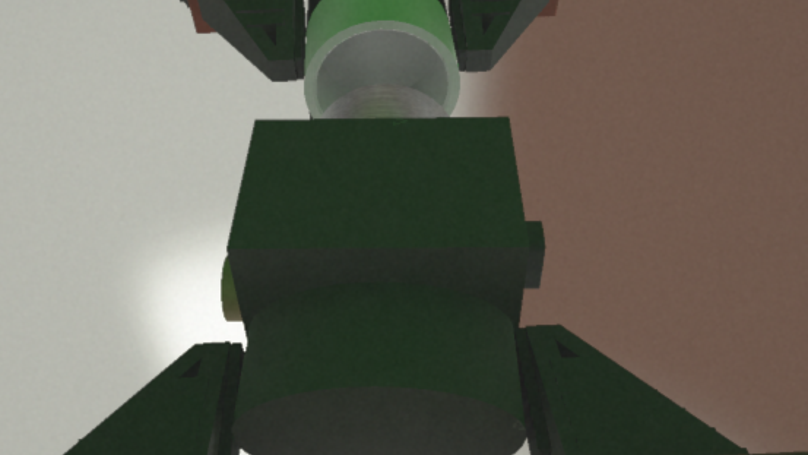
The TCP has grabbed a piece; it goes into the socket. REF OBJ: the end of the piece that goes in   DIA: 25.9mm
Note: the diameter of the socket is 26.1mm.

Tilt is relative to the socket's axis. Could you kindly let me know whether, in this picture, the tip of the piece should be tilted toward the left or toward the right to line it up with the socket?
The tip should be tilted toward the left.

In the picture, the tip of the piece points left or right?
right
